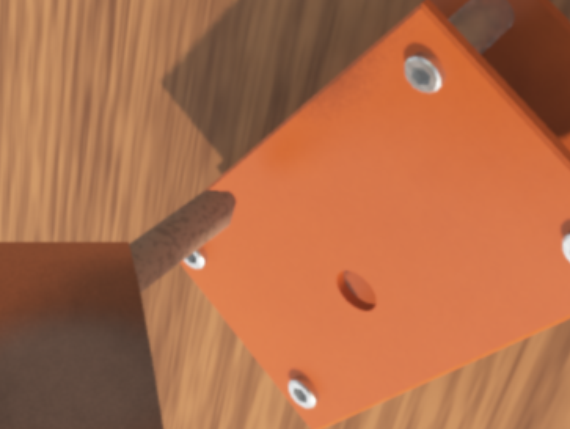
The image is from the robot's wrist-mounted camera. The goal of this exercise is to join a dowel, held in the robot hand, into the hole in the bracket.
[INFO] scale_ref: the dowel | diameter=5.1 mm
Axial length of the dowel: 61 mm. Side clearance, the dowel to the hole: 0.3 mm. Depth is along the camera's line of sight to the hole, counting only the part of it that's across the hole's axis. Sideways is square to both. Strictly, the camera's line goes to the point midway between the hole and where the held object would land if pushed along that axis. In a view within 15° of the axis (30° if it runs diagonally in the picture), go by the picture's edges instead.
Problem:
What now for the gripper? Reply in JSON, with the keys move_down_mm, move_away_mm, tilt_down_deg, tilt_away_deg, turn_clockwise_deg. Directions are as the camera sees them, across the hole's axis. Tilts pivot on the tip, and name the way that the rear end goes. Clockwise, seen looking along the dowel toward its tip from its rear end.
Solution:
{"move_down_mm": 17.9, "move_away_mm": -0.8, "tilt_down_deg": 3, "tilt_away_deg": 8, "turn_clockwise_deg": 0}
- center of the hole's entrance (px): (356, 290)
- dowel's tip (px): (229, 198)
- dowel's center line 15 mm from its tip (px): (153, 254)
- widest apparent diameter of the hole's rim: 50 px
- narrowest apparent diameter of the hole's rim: 28 px
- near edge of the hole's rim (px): (367, 281)
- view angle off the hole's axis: 53°
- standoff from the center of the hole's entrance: 4.4 mm
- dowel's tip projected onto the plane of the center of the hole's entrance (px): (250, 180)
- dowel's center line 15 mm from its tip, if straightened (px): (150, 266)
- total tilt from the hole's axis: 8°
